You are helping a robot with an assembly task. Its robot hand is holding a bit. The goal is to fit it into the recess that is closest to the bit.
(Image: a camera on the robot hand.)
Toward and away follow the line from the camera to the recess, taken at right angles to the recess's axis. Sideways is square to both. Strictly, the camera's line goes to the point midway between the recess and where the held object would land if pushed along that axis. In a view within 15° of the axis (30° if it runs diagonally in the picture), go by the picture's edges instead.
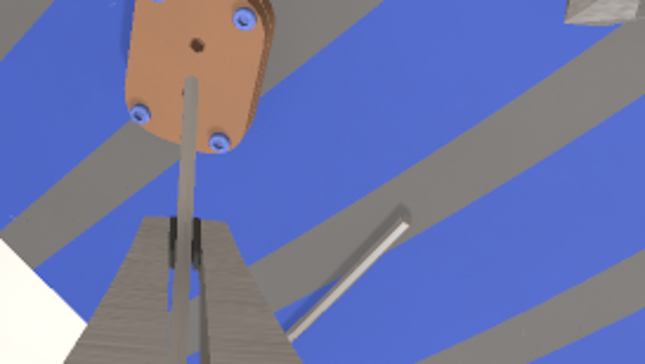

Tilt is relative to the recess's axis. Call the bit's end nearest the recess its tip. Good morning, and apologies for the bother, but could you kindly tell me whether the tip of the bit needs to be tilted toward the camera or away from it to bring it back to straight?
Away

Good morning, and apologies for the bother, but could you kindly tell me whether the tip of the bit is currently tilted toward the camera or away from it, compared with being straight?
Toward

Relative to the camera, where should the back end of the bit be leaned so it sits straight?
Toward the camera

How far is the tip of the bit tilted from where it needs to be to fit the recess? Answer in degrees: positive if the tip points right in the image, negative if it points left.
-28°

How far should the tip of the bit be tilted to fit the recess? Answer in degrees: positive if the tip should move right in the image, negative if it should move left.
+28°

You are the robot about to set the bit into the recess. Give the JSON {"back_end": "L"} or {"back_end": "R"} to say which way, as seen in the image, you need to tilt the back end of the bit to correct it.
{"back_end": "L"}

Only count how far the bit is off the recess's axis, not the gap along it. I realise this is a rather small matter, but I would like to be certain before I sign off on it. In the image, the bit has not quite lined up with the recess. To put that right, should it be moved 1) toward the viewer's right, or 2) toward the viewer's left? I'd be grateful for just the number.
2
